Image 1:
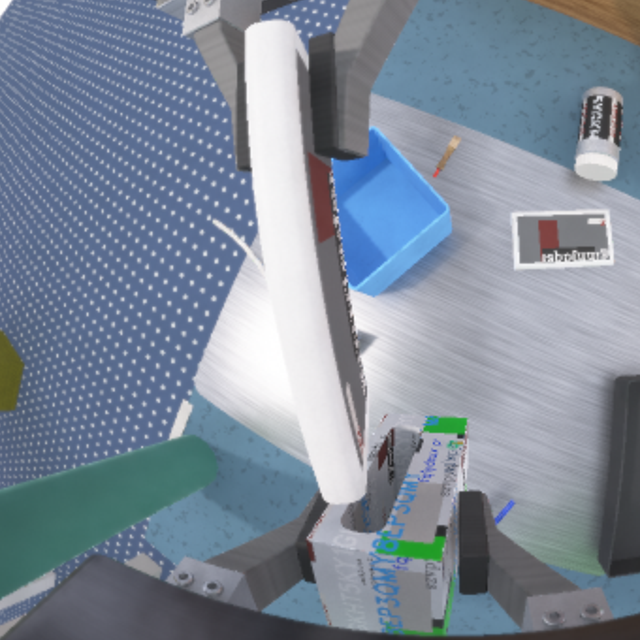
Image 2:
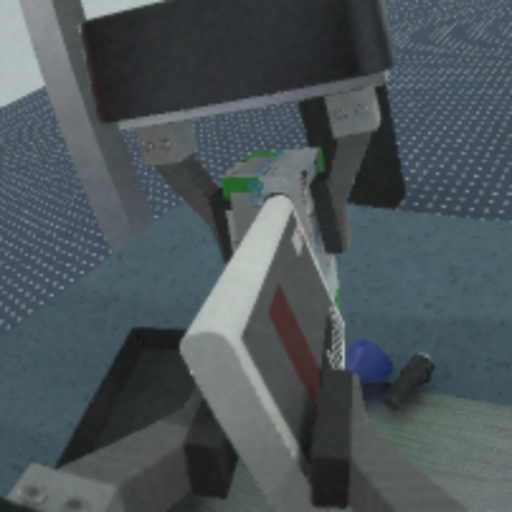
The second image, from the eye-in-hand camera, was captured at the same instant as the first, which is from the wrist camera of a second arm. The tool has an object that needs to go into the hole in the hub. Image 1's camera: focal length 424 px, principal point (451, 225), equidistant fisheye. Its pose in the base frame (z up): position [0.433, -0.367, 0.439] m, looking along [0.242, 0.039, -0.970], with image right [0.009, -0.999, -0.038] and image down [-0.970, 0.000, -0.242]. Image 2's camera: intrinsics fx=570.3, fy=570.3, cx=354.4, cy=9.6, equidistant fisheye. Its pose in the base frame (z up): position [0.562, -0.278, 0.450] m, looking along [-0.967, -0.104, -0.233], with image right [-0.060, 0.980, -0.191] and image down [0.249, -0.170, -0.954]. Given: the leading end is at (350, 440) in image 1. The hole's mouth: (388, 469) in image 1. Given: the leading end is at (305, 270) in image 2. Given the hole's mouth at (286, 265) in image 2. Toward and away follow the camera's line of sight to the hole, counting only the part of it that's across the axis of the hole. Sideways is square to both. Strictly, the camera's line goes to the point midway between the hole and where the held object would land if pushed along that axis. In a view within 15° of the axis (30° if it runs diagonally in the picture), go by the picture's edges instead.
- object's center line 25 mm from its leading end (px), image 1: (332, 364)
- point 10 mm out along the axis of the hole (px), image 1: (386, 442)
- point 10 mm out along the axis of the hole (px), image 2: (280, 276)
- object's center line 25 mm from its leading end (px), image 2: (299, 296)
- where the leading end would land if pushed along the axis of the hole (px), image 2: (310, 257)
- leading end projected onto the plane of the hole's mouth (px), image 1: (353, 471)

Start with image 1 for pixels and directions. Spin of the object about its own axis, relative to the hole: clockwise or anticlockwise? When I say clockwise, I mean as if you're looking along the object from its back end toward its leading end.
anticlockwise

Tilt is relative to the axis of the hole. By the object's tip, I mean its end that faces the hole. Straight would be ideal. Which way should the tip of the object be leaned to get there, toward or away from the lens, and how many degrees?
Toward the lens, 2°

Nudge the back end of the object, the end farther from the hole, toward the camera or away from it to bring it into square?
Away from it

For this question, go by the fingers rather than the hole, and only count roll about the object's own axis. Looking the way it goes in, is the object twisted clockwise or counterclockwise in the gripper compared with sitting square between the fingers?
It's twisted counterclockwise in the gripper.

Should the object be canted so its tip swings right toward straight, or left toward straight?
Left

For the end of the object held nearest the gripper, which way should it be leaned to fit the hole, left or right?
right

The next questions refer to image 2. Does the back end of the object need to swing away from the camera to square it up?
Yes

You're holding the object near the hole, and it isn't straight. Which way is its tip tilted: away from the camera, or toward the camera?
away

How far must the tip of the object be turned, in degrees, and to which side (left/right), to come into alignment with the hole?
4 degrees, right

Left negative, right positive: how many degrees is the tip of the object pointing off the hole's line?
-4°
